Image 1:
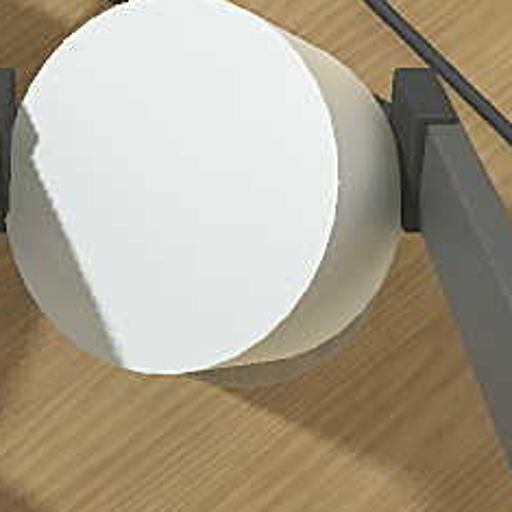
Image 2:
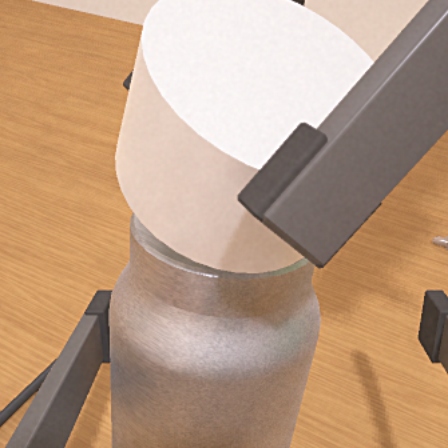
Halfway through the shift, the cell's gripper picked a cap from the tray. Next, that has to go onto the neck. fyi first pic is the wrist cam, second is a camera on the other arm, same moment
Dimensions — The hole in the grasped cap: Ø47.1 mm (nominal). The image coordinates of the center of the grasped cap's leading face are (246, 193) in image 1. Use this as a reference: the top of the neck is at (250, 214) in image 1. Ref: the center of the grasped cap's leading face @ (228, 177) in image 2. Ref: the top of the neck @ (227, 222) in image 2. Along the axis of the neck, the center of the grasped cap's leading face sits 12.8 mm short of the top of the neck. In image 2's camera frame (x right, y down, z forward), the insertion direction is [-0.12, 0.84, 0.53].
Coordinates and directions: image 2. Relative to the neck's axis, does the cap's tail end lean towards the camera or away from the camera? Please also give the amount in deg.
24° towards

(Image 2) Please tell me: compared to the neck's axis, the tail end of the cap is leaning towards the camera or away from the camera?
towards

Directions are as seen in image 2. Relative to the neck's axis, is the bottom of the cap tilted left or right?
left

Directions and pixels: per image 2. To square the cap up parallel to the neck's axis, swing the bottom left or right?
right

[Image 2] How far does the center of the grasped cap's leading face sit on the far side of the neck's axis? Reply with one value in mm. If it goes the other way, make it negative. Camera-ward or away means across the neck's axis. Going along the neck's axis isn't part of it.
-2.4

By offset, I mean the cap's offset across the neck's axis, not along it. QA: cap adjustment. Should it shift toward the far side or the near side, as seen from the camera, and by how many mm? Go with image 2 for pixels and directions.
Far side, 2.4 mm
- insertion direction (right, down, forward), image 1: [0.00, 0.28, 0.96]
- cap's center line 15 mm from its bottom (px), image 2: (251, 131)
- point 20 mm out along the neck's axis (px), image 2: (236, 143)
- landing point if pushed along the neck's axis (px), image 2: (222, 226)
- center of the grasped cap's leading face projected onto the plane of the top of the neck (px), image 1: (240, 202)

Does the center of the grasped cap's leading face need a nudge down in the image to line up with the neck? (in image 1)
yes

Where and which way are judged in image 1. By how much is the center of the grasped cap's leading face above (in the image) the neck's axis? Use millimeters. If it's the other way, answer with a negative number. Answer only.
2.0
